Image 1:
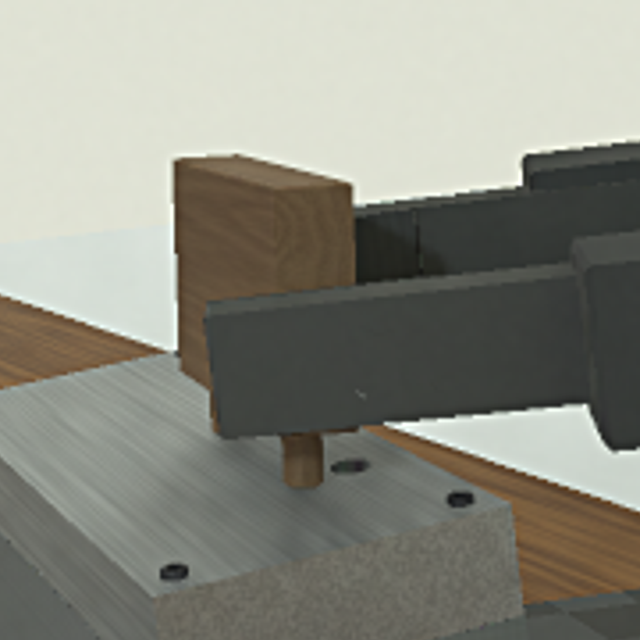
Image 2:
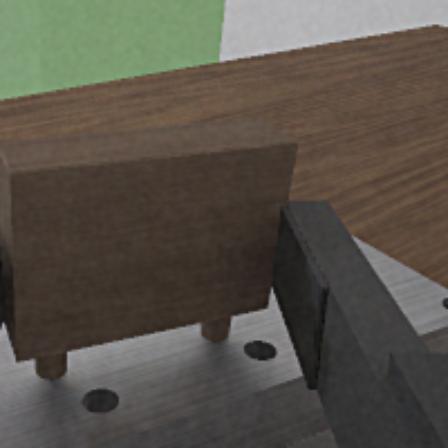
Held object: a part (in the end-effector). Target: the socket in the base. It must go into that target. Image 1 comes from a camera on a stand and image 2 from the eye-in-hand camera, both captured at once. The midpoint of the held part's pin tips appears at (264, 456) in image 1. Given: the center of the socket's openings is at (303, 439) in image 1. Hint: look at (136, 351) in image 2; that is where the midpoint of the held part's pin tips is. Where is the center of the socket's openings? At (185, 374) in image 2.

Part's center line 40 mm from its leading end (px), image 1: (256, 222)
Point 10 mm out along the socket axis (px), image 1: (296, 384)
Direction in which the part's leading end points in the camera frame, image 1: [0.04, 0.99, 0.10]
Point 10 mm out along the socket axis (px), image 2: (186, 332)
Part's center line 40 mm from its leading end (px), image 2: (149, 185)
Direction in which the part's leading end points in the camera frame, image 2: [-0.06, 0.89, 0.46]
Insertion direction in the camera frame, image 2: [0.00, 0.93, 0.38]
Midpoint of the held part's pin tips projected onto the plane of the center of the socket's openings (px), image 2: (136, 355)
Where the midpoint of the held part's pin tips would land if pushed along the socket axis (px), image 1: (264, 461)
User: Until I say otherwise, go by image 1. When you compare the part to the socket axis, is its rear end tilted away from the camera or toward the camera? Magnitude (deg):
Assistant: Away, 3°
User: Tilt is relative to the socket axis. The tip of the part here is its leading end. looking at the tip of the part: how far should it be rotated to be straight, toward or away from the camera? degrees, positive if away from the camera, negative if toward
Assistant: +3°
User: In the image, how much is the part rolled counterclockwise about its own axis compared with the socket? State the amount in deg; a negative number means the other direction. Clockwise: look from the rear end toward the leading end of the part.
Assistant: -4
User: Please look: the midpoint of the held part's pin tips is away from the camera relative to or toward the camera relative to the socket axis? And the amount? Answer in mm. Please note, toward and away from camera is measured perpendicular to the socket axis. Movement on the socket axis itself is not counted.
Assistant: Toward, 9.5 mm
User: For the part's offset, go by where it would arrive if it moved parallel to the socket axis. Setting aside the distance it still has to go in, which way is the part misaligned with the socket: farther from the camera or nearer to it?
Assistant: Nearer
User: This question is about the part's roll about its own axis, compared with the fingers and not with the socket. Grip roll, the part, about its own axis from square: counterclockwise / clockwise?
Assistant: Counterclockwise
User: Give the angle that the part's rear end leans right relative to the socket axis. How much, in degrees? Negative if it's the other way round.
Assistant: 6
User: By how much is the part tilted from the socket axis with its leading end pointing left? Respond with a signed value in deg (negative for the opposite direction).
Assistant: 6
